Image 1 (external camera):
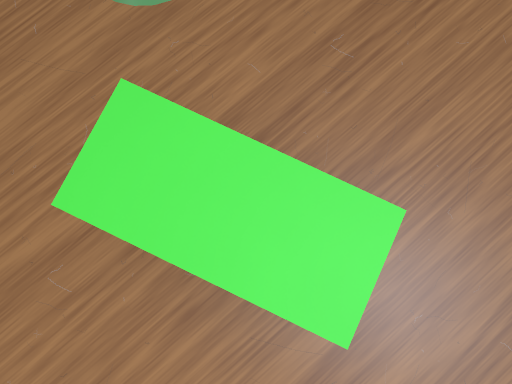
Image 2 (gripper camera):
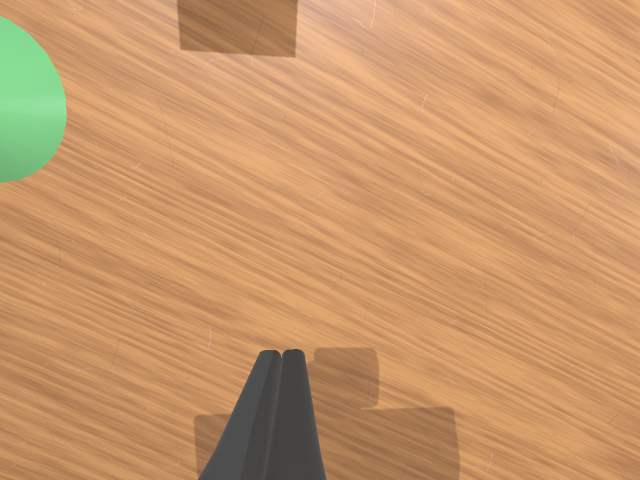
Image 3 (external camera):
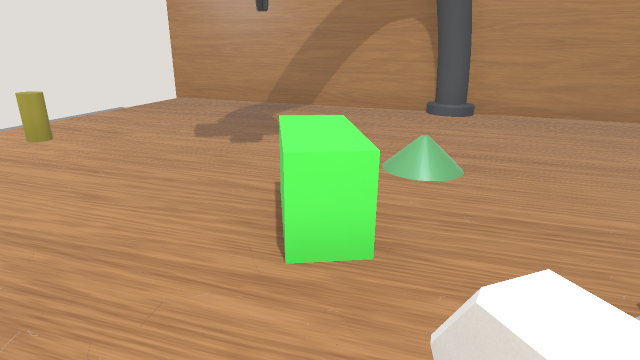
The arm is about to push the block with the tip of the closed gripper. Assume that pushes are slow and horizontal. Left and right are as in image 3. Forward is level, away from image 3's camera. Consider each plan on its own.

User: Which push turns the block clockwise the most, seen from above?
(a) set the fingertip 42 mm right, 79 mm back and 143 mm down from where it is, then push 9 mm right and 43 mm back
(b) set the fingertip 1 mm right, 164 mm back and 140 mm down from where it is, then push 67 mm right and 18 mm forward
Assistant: (b)
